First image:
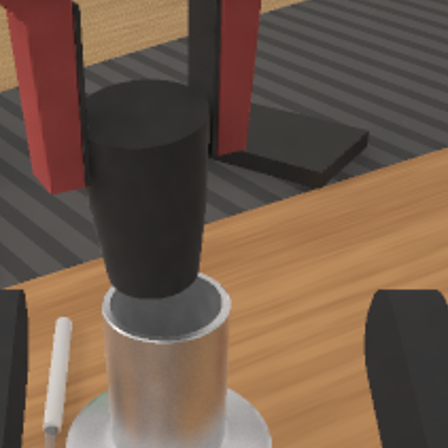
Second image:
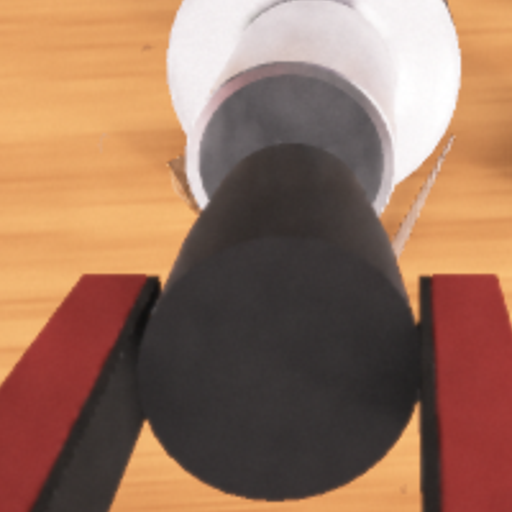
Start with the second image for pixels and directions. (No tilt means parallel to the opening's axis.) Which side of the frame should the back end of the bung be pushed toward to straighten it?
Left
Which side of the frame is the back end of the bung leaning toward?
Right
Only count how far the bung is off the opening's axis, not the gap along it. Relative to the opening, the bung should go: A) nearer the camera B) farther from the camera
A
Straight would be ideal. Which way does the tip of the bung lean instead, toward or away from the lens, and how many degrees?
Away from the lens, 5°
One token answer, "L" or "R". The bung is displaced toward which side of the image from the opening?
R
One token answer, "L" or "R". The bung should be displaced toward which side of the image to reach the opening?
L
